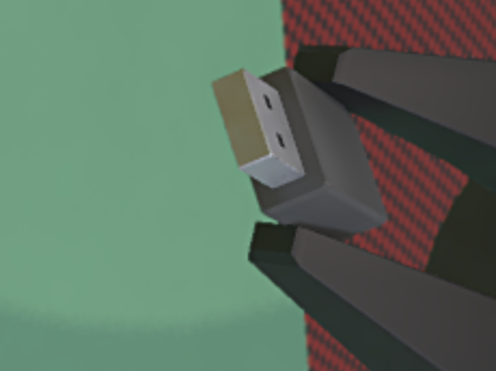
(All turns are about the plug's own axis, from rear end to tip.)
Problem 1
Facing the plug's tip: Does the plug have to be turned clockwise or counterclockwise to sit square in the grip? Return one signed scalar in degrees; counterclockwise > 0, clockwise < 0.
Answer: -31
